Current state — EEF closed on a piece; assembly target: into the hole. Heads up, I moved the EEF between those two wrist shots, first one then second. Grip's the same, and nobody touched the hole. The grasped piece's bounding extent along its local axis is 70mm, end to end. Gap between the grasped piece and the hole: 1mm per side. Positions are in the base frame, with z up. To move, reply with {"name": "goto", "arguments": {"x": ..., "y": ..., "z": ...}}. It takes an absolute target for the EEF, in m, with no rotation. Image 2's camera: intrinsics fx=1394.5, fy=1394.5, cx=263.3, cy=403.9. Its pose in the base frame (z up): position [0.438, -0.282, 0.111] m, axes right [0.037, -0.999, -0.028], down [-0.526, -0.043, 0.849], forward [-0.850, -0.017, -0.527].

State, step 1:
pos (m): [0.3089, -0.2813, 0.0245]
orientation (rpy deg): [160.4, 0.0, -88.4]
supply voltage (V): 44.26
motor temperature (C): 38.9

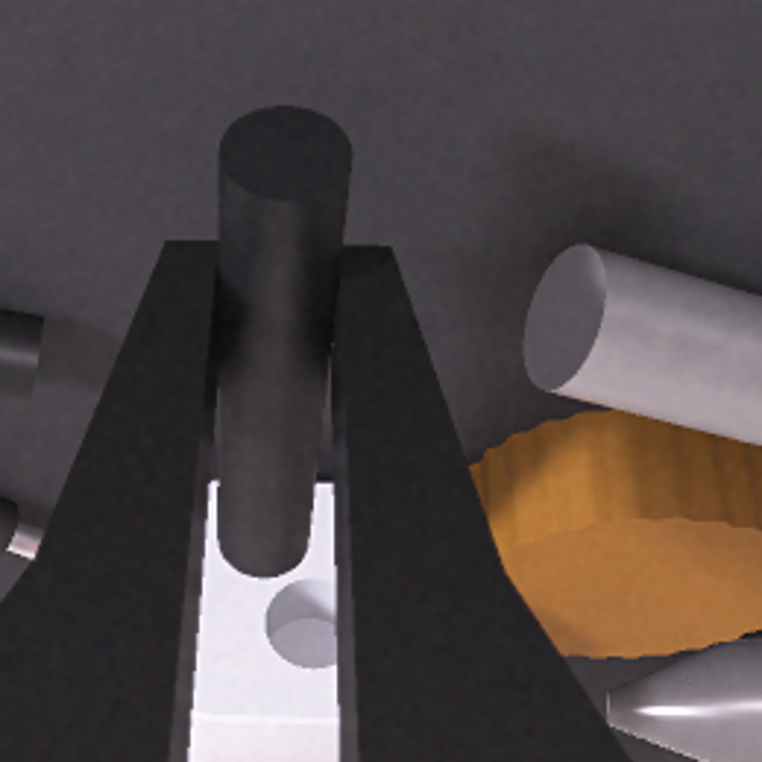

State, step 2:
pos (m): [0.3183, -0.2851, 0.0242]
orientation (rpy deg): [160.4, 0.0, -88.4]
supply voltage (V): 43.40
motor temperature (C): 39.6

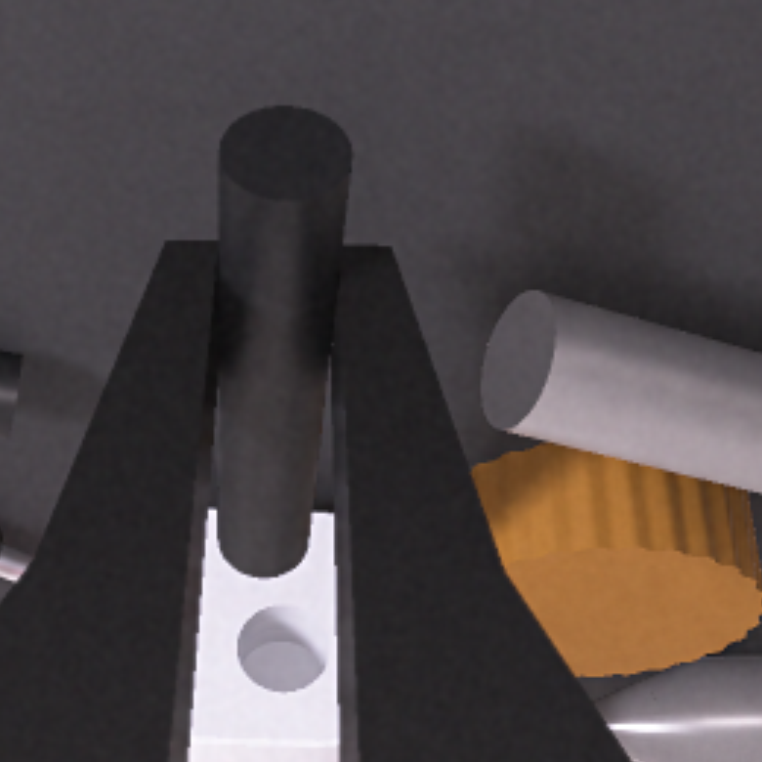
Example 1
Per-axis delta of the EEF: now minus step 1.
[0.0094, -0.0038, -0.0003]
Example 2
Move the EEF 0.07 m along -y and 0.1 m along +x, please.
{"name": "goto", "arguments": {"x": 0.4183, "y": -0.3551, "z": 0.0242}}
